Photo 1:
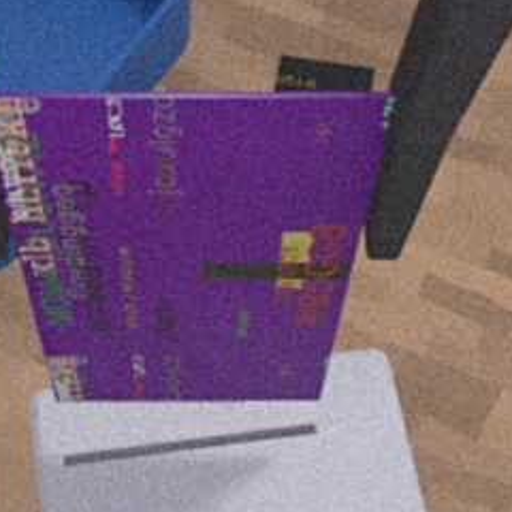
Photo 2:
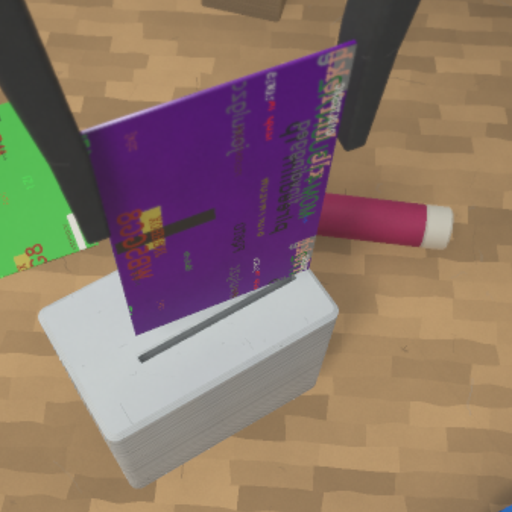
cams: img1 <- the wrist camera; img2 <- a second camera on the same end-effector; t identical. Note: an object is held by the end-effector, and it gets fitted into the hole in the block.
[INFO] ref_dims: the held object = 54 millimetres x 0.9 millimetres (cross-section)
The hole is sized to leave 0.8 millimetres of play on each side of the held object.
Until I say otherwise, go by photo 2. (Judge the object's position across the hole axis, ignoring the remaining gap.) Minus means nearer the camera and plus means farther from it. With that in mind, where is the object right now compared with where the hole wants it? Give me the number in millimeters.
-2 mm
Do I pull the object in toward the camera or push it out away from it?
Push it out away from the camera, 2 mm.
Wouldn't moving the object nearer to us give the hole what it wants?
No
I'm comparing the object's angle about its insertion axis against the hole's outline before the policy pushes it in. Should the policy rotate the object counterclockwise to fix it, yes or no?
Yes.
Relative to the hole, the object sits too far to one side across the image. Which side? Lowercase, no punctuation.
right
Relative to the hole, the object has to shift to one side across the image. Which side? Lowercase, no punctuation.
left
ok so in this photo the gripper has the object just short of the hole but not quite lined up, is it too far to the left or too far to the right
too far to the right
